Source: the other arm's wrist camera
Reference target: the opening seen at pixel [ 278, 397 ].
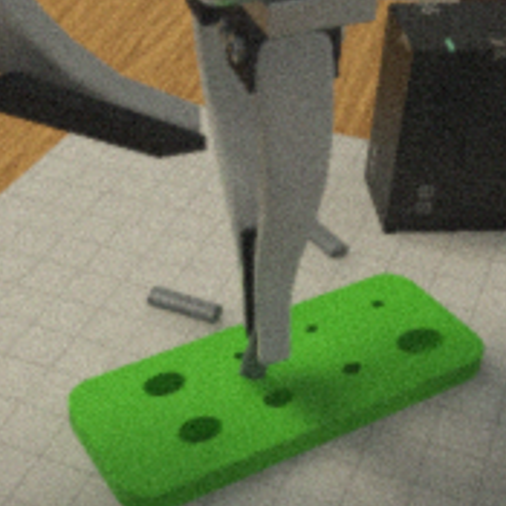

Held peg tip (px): (251, 374)
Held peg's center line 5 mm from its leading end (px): (255, 362)
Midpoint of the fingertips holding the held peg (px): (266, 344)
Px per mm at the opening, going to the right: 3.4
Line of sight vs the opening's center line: 46°
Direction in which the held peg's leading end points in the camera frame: [-0.21, 0.69, 0.69]
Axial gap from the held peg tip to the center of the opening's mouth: 3.1 mm
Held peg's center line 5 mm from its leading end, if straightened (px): (252, 361)
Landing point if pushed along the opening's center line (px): (250, 381)
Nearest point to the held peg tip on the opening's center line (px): (279, 390)

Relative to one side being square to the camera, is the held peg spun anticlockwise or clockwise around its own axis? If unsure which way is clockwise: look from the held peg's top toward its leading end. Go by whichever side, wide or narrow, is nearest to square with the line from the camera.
Anticlockwise

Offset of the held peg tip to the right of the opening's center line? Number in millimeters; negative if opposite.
-8.5

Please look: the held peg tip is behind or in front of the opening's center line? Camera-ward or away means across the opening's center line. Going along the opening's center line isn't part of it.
Behind

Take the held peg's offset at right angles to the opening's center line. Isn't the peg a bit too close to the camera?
No

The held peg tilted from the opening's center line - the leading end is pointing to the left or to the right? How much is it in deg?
Unclear from this view: probably between 27° left and 5° right. I'd look again from closer, or from another side.

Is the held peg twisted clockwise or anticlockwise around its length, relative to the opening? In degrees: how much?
Unclear from this view: probably between 24° clockwise and 9° anticlockwise. A closer look or another angle would help.

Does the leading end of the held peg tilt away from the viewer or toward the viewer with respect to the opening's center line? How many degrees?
Unclear from this view: somewhere between 22° toward and 11° away. I'd look again from closer, or from another side.

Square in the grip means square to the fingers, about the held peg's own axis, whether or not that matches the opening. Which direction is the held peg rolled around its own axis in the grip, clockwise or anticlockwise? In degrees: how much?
Can't tell exactly from this view: probably between 10° clockwise and 23° anticlockwise. A closer look or another angle would help.
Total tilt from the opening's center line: 12°
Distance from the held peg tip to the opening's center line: 10.4 mm
